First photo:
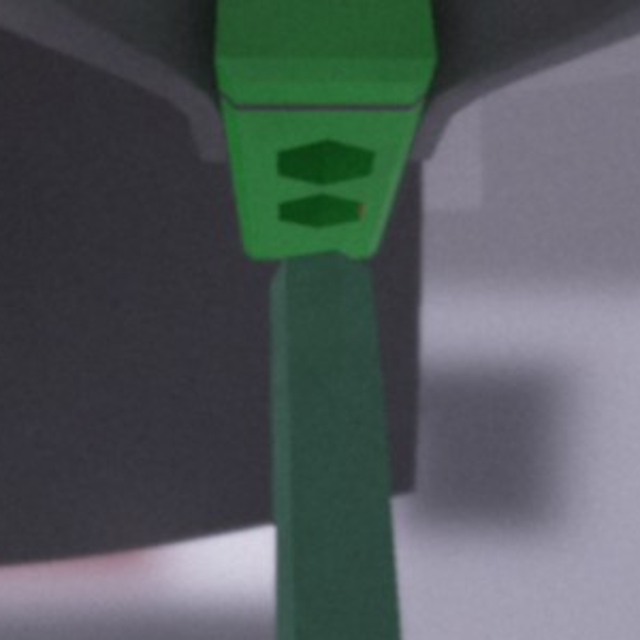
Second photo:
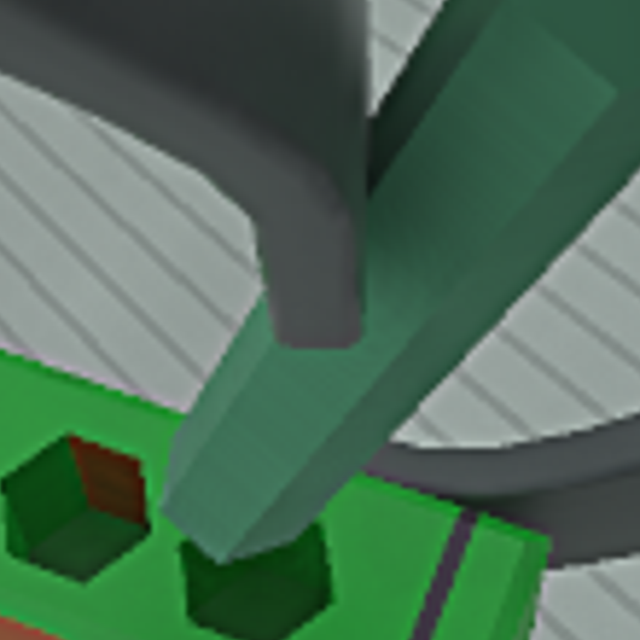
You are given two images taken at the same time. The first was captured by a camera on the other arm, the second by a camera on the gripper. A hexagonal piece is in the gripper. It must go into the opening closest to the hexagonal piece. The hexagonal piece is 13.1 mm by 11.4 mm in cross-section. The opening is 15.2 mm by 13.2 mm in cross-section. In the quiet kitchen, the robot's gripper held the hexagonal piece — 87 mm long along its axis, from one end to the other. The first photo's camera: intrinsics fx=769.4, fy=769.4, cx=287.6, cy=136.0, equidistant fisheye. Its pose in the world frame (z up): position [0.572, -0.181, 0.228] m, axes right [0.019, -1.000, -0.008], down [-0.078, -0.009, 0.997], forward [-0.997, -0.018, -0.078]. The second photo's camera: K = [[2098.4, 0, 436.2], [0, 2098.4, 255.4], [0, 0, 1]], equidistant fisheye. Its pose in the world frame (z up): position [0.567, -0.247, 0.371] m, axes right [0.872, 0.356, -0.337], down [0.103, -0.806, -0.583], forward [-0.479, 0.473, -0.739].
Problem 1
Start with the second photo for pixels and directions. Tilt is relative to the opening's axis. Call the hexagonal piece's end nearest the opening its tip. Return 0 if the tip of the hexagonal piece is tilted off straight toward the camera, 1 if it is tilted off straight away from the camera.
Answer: 1
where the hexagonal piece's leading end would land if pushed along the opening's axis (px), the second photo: [243, 558]
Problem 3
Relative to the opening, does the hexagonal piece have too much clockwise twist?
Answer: Yes.
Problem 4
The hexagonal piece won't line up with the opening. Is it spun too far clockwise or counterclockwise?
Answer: It's spun 17° too far clockwise.
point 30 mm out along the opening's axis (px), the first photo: [329, 386]
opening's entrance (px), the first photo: [325, 164]
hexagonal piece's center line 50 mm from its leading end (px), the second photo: [402, 267]
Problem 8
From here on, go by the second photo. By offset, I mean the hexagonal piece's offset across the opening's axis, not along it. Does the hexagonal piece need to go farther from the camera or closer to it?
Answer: Closer to the camera, by 1.6 mm.
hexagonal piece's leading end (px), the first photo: [320, 277]
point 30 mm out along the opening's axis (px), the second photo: [235, 429]
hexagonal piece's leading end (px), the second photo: [232, 489]
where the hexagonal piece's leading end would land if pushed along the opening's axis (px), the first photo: [318, 169]
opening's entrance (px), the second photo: [256, 572]
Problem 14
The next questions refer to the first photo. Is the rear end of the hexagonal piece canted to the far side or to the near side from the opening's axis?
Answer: near side
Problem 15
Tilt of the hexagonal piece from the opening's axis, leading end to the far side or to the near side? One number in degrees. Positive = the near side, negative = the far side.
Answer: -17
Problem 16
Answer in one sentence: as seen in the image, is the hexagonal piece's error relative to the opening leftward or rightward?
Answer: Its error is leftward.
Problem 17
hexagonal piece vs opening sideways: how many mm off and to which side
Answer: 1.0 mm, left
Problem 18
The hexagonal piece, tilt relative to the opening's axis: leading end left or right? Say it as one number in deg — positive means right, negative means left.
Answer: -2
